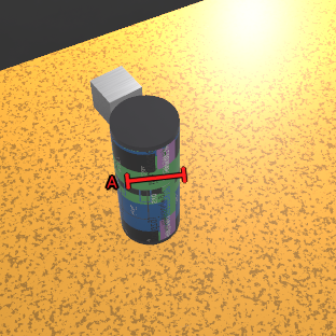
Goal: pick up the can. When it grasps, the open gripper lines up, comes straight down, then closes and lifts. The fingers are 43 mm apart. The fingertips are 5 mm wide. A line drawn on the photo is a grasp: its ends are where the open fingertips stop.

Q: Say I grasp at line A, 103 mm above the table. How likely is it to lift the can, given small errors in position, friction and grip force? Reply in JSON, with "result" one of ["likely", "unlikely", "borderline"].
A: {"result": "unlikely"}
